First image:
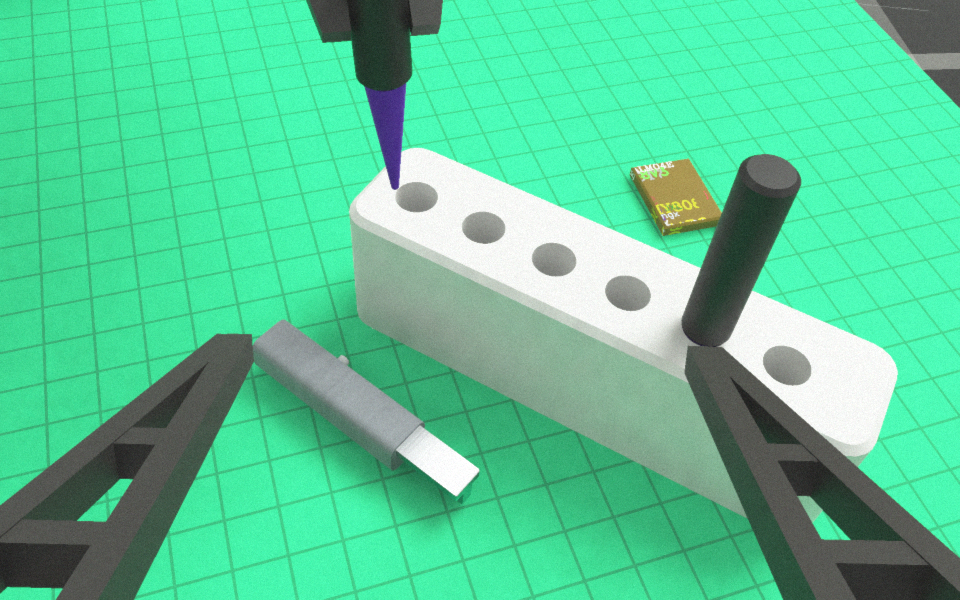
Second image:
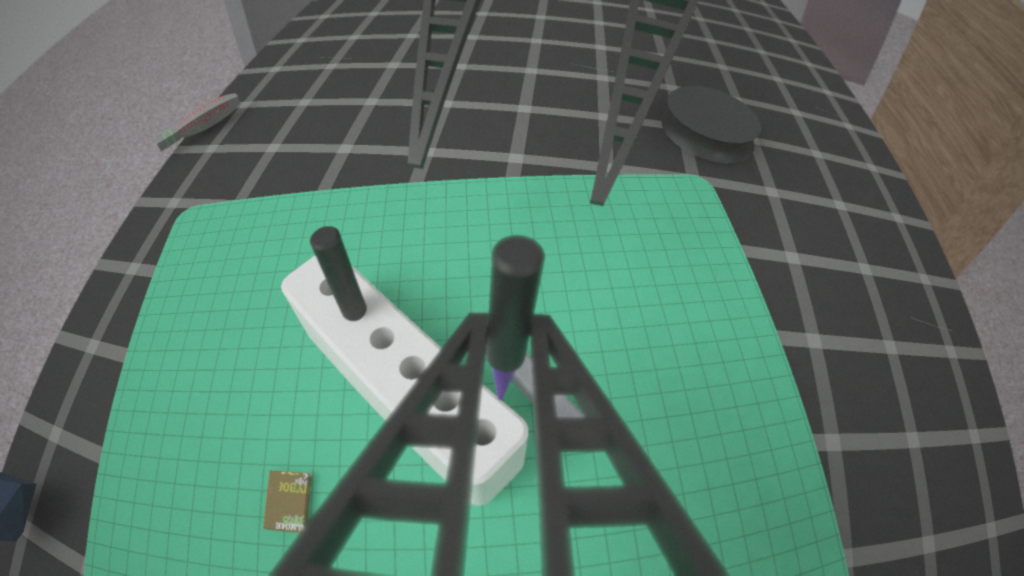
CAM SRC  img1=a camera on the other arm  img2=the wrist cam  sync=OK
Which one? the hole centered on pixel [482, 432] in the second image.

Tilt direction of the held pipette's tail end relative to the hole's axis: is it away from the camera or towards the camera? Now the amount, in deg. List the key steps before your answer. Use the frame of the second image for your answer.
If it were straight, the held pipette would be seen about 23° from end-on
It's seen about 23° from end-on
Its tail end leans 23 - 23 = 0°
So: 0°
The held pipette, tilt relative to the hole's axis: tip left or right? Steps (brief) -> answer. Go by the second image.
Tip at x=500, y=398
50 mm back along its center line: x=511, y=311
If it were straight, that would be at x=499, y=310
The difference has a component of 11.3 px right
At about 4.4 px/mm, that's 11.3 / 4.4 = 2.6 mm
Its tail end leans asin(2.6 / 50) = 3° that way, so its tip points left
So: Left
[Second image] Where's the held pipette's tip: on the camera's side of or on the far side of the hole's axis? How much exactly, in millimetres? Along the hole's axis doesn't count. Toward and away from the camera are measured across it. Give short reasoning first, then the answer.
The second image: tip at x=500, y=398, hole at x=482, y=432
The first image: tip at x=395, y=187, hole at x=416, y=196
Let g be the gap along the axis, d the offset away from the second image's camera, and s the offset to the right in the second image
s ≈ 6.4 mm
In the second image it looks 10.1 mm out along the axis: 0.33 g + 0.94 d - 0.05 s = 10.1
In the first image it looks 2.0 mm out along the axis: 0.71 g - 0.69 d - 0.18 s = 2.0
Solving: g = 11.3 mm, d = 7.1 mm
So: Far side, 7.1 mm
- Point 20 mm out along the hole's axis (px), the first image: x=416, y=127
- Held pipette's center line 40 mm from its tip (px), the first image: x=379, y=20
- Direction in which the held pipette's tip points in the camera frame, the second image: [-0.08, 0.58, 0.81]
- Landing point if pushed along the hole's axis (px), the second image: x=500, y=411
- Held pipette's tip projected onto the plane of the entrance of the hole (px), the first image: x=396, y=224
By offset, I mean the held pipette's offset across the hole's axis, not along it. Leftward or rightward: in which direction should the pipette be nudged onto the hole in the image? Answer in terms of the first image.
Rightward
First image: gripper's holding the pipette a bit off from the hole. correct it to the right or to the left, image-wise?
to the right
